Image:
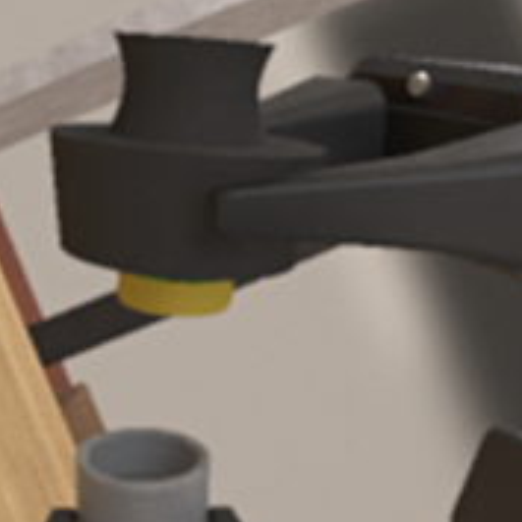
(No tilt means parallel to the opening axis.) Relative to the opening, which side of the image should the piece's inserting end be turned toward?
Right
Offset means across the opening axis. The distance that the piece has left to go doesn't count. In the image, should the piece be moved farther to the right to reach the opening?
No
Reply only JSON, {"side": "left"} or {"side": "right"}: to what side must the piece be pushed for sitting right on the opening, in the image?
{"side": "left"}
